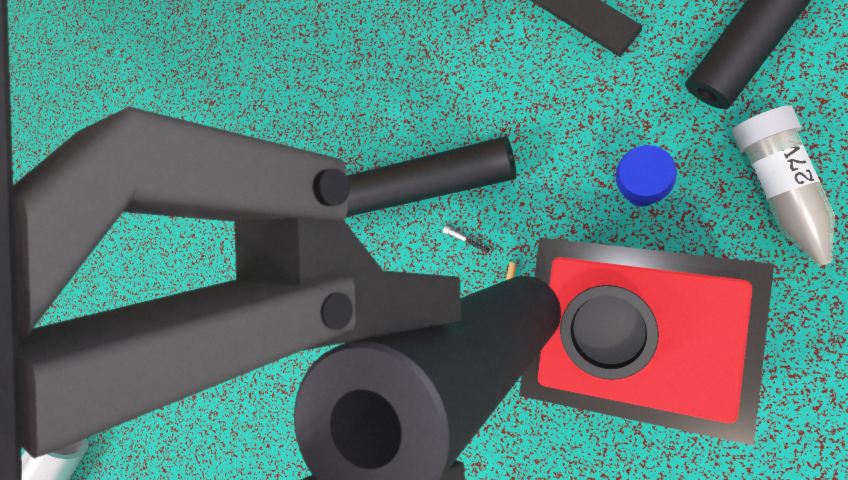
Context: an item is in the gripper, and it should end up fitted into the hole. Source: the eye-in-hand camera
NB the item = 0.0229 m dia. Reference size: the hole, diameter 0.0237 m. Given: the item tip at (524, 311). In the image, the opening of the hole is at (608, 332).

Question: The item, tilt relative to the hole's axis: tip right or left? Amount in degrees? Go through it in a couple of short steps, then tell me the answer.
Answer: Tip at (524, 311)
50 mm back along its center line: (485, 340)
If it were straight, that would be at (490, 319)
The difference has a component of 5.2 px left
At about 4.14 px/mm, that's 5.2 / 4.14 = 1.3 mm
Its back end leans asin(1.3 / 50) = 1° that way, so its tip points right
Final answer: 1 degree right

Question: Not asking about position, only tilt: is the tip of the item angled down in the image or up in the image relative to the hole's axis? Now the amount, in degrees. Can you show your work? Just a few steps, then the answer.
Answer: Tip at (524, 311)
50 mm back along its center line: (485, 340)
If it were straight, that would be at (490, 319)
The difference has a component of 20.8 px down in the image
At about 4.26 px/mm, that's 20.8 / 4.26 = 4.9 mm
Its back end leans asin(4.9 / 50) = 6° that way, so its tip points up in the image
Final answer: 6 degrees up

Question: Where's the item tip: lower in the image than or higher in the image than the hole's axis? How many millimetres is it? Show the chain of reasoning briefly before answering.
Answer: Tip at (524, 311), hole at (608, 332)
Gap along the axis ≈ 12.0 mm
Pushed straight in, it lands at (530, 309)
Its miss has a component of 20.8 px up in the image
Scale that way ≈ 3.03 px/mm
Offset = 20.8 / 3.03 = 6.9 mm
Final answer: 6.9 mm higher

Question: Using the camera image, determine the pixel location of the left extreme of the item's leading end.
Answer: (490, 310)

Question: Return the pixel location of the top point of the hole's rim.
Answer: (607, 295)

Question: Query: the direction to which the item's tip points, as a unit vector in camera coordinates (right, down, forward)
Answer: [0.35, -0.02, 0.94]

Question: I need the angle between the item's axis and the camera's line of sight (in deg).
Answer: 13

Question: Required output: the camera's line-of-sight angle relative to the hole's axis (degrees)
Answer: 4

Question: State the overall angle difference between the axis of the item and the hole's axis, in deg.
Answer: 6
